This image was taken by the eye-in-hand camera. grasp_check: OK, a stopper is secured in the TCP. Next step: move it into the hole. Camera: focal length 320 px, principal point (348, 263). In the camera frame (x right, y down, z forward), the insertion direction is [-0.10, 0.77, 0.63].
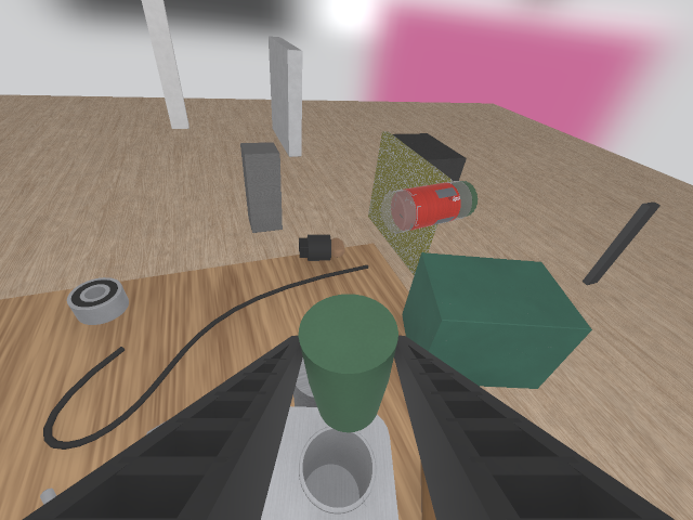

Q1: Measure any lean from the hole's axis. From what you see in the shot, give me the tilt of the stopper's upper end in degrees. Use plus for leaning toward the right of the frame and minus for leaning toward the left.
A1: -6°
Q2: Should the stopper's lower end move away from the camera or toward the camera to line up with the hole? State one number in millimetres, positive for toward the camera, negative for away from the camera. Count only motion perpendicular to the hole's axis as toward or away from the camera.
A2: 13.7
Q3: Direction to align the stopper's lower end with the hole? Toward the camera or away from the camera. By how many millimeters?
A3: toward, 13.7 mm
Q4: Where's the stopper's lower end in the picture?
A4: (348, 400)
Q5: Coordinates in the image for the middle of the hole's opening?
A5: (337, 464)
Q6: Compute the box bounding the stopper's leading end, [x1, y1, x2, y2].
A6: [317, 373, 379, 432]
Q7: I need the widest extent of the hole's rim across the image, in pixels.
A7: 79 px
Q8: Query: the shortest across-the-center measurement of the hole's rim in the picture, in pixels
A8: 70 px
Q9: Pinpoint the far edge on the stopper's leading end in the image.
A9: (354, 373)
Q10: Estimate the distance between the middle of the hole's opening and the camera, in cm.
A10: 16.0 cm
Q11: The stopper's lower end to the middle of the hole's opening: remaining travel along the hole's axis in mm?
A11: 28.6 mm
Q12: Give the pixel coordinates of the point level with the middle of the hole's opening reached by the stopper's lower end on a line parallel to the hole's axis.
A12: (341, 431)
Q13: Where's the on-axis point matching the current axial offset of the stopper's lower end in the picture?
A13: (344, 436)
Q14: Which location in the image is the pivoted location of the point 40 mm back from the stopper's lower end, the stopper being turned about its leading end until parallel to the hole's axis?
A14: (361, 339)
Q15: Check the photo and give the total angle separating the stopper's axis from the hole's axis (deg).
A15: 6°
